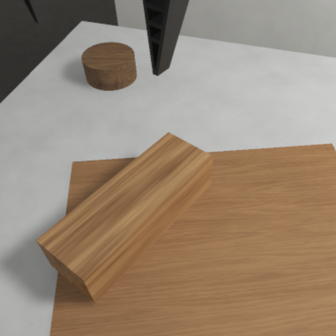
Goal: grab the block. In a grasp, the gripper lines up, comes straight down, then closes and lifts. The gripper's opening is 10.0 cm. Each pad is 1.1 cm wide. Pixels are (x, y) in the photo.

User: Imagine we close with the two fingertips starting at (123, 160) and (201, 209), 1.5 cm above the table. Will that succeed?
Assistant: Yes
